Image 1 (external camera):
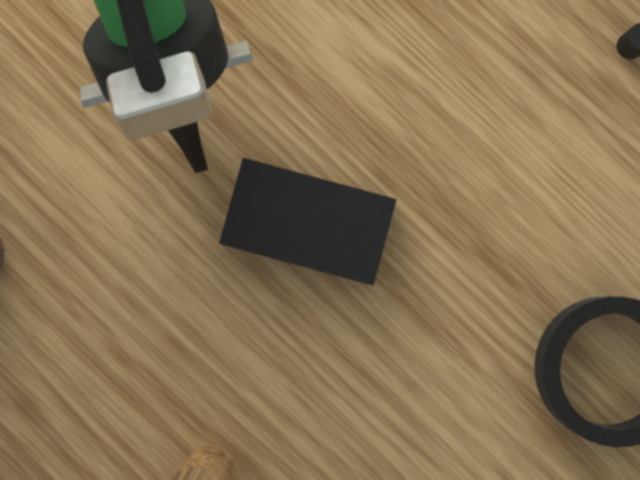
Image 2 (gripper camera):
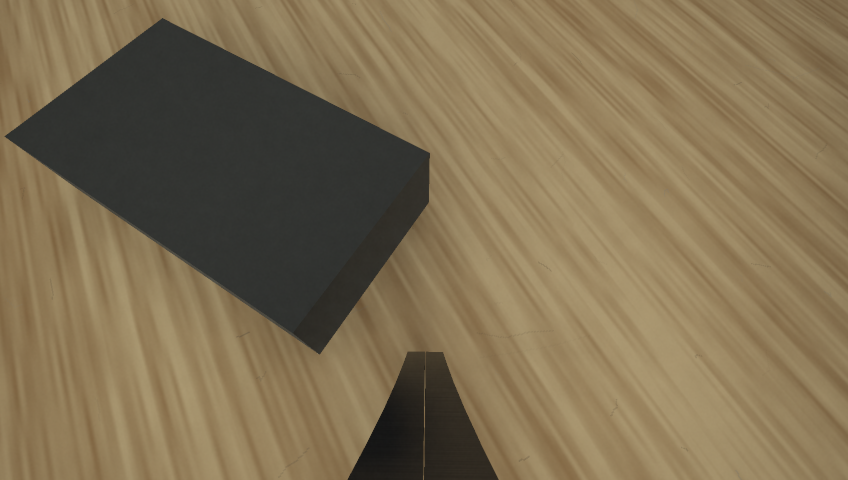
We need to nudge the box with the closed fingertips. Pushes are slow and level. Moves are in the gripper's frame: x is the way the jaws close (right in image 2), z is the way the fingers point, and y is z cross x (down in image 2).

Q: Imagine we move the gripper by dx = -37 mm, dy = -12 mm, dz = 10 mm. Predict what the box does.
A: It slides, and turns clockwise by about 10° (seen from above).
